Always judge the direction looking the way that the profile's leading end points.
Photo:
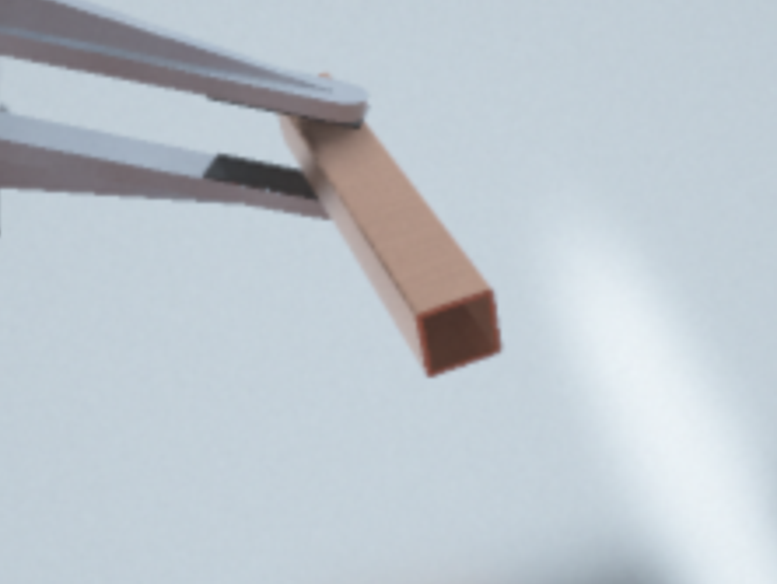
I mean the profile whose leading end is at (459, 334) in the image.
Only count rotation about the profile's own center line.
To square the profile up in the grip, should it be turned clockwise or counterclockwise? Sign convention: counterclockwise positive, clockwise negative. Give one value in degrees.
19
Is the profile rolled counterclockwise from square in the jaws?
No
